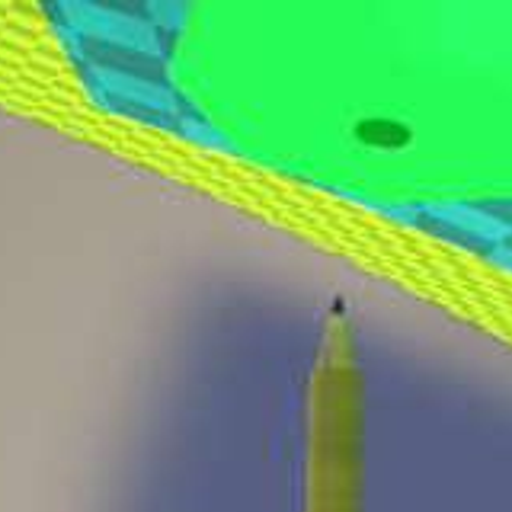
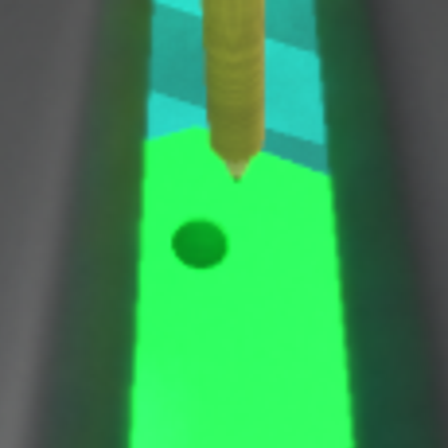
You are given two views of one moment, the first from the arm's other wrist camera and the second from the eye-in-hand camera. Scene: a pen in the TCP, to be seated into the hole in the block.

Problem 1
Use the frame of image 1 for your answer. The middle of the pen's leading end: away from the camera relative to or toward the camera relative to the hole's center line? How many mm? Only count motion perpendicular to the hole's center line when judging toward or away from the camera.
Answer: Toward, 4.5 mm
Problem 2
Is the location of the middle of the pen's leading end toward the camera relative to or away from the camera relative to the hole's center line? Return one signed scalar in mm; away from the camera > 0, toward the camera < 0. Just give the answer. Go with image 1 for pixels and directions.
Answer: -4.5
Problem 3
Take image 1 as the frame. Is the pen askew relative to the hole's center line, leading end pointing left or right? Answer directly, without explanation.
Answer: Left
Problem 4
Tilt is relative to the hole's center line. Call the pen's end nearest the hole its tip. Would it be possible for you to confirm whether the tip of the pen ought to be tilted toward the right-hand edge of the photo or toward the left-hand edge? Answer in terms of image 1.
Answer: It ought to be tilted toward the right-hand edge.
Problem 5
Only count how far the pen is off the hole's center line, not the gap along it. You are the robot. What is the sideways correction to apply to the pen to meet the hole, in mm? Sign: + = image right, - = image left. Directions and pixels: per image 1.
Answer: +1.9 mm
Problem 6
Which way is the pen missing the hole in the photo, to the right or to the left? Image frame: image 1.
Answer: It's missing it to the left.
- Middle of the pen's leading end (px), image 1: [338, 296]
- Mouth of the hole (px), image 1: [383, 136]
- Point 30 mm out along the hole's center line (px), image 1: [351, 293]
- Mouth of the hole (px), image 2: [199, 242]
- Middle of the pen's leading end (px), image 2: [237, 180]
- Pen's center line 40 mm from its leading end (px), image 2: [234, 33]
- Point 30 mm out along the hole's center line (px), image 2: [223, 161]
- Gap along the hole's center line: 33.0 mm
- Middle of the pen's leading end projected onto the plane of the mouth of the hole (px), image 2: [208, 268]
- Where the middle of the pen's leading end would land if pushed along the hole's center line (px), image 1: [375, 119]
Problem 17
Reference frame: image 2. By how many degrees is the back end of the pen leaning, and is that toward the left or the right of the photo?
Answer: 8°, toward the left.
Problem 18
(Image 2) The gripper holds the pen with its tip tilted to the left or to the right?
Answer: The tip is tilted to the right.
